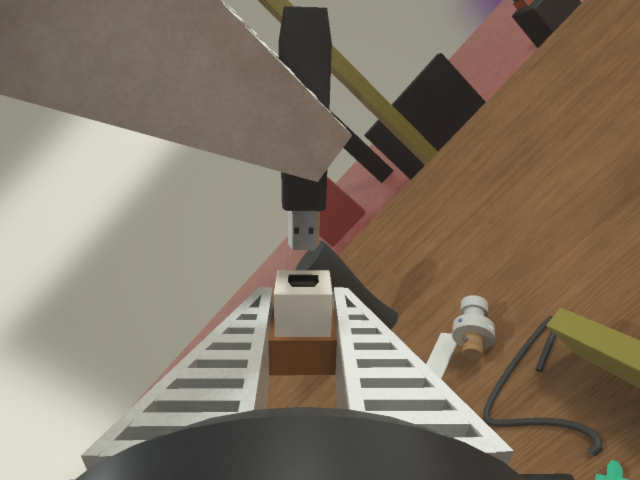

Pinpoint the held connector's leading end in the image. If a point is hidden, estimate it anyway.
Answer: (303,243)
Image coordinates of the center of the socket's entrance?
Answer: (303,280)
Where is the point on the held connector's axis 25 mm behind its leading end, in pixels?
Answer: (304,149)
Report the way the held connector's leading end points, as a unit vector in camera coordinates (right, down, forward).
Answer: [-0.03, 0.87, 0.48]
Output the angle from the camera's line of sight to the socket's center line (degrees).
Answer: 64
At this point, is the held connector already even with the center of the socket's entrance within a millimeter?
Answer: no
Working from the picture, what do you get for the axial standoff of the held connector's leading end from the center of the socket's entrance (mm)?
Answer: 10.7
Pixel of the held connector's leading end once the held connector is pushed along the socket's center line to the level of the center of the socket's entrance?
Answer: (303,280)
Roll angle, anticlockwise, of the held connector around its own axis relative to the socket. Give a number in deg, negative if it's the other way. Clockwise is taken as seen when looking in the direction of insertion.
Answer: 0
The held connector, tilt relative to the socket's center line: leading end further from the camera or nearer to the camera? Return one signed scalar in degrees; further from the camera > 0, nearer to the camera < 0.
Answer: 9
